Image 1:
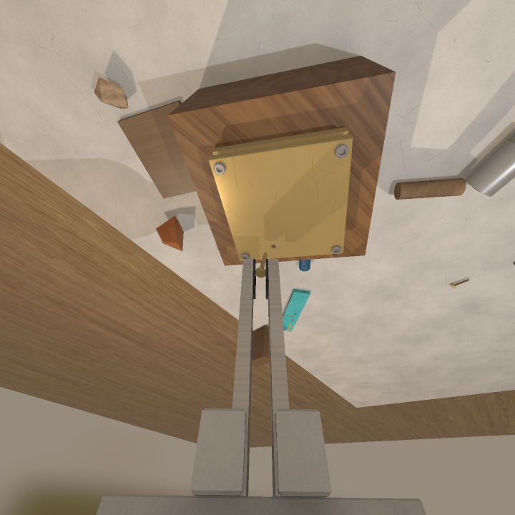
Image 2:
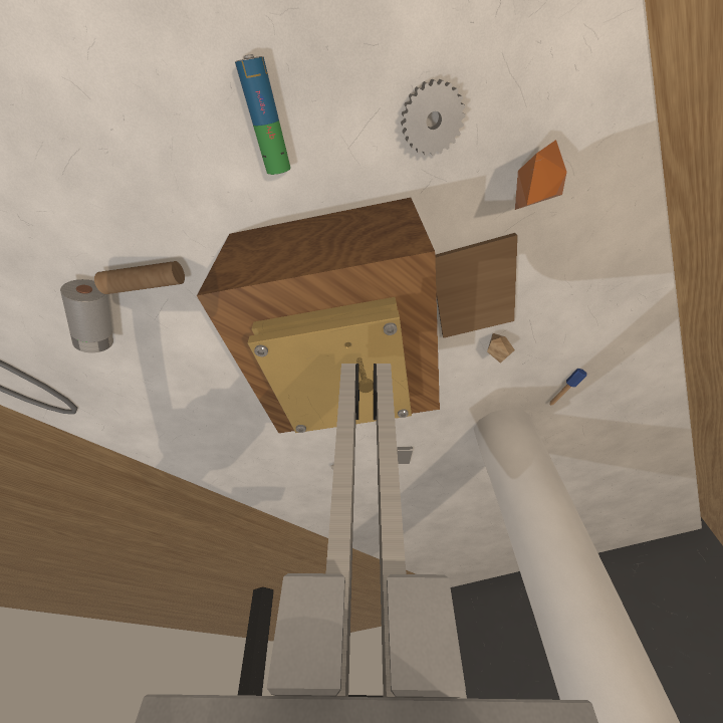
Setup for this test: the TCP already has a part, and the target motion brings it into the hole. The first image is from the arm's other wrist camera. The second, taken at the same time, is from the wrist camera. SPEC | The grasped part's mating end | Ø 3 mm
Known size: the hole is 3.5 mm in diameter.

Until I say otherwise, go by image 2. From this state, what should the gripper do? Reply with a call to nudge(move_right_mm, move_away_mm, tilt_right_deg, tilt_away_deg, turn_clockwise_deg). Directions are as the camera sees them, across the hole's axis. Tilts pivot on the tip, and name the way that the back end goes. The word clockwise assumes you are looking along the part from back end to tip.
nudge(-5.2, -1.8, -8, 0, 0)
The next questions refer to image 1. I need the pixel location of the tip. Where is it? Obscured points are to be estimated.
(265, 253)
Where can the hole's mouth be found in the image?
(273, 246)
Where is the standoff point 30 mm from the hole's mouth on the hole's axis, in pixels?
(272, 277)
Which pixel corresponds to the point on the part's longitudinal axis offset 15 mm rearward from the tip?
(261, 268)
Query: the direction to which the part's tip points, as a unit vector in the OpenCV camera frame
[0.20, -0.69, 0.70]
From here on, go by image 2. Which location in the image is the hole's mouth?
(348, 345)
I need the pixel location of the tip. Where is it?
(358, 359)
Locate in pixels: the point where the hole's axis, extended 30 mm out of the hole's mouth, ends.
(349, 387)
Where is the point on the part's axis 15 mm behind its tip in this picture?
(364, 380)
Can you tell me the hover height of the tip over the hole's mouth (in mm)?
9 mm
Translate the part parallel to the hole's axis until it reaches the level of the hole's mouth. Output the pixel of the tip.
(358, 347)
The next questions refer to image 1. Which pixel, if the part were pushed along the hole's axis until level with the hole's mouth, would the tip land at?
(266, 244)
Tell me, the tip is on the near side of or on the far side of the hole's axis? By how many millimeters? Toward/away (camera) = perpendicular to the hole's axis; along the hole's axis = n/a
Near side, 2 mm
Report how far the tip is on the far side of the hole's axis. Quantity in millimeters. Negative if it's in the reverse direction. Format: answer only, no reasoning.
-2
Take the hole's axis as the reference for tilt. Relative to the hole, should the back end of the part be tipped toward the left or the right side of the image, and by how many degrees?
Toward the right side, 8 degrees
